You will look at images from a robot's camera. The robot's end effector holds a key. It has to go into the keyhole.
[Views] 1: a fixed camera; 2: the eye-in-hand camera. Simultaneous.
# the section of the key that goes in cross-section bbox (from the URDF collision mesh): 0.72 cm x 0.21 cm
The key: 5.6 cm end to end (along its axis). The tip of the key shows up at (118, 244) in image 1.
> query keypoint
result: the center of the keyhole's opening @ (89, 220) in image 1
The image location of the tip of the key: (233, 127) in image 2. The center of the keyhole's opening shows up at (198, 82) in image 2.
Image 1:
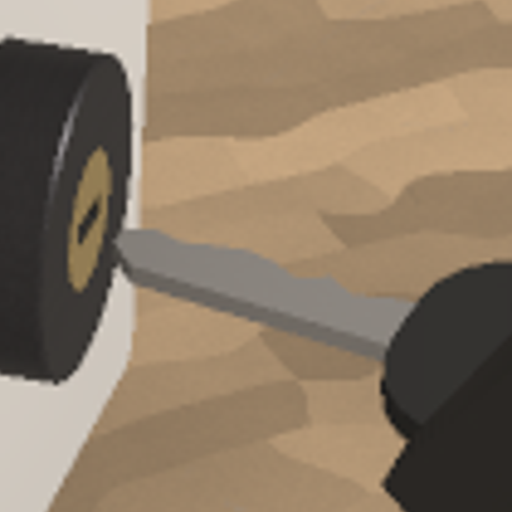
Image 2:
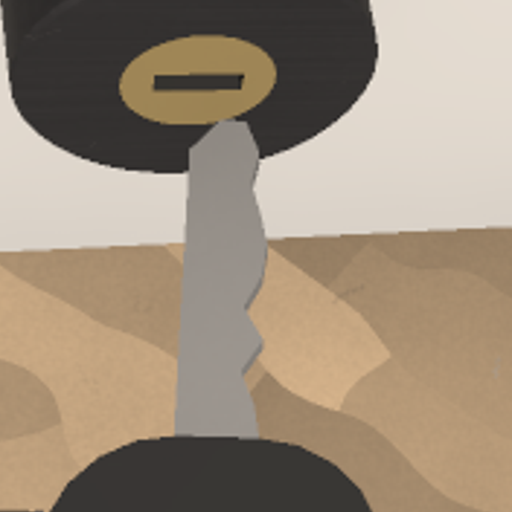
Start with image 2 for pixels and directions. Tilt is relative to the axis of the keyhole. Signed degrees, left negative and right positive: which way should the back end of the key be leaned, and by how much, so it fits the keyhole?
+11°

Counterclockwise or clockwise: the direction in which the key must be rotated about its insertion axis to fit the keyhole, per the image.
clockwise

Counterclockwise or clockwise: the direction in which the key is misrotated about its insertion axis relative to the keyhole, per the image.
counterclockwise

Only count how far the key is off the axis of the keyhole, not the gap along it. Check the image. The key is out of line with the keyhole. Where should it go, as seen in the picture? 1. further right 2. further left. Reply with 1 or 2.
2

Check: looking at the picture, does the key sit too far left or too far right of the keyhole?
Too far right

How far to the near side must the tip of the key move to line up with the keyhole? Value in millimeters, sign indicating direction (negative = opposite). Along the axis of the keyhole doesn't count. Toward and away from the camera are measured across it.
4
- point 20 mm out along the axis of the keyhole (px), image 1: (300, 255)
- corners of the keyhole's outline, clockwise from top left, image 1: (100, 189), (99, 213), (77, 250), (78, 226)
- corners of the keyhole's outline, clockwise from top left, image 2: (154, 74), (244, 72), (240, 89), (152, 91)
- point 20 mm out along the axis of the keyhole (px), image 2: (232, 297)
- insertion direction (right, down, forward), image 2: [-0.17, -0.95, 0.27]
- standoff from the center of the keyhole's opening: 2 mm
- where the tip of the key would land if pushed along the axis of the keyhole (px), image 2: (230, 106)
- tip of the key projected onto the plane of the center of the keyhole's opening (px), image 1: (97, 240)
